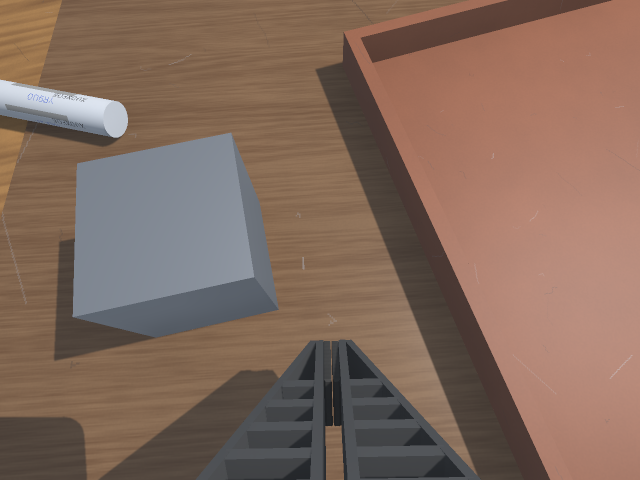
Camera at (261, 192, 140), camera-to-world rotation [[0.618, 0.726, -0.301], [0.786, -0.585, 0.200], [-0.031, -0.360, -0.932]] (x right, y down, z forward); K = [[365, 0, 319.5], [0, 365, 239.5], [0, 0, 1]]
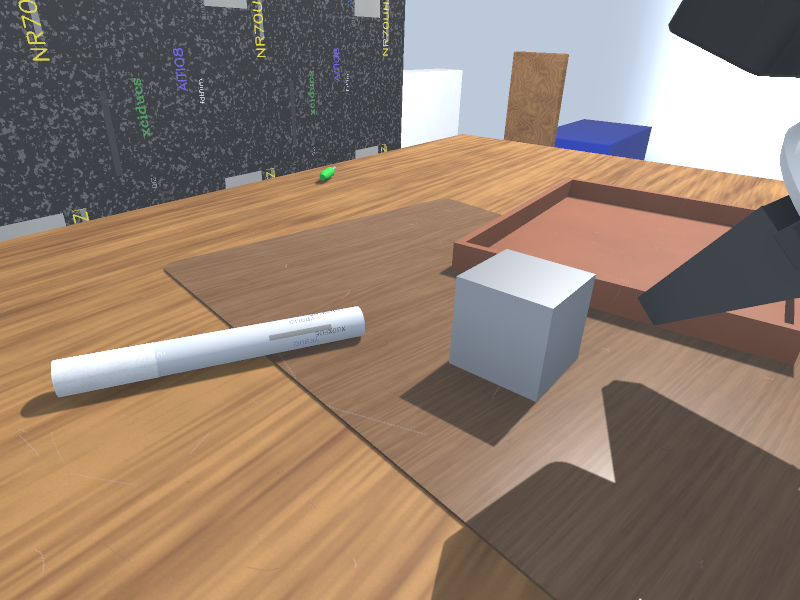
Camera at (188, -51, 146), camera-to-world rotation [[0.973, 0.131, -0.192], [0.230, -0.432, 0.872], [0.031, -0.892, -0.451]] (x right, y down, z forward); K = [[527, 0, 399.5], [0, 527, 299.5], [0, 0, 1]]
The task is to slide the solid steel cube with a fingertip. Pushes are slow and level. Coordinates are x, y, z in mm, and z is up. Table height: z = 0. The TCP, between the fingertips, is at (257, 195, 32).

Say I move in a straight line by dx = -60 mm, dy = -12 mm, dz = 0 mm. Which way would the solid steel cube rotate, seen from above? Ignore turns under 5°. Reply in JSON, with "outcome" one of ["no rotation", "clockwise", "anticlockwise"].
{"outcome": "anticlockwise"}
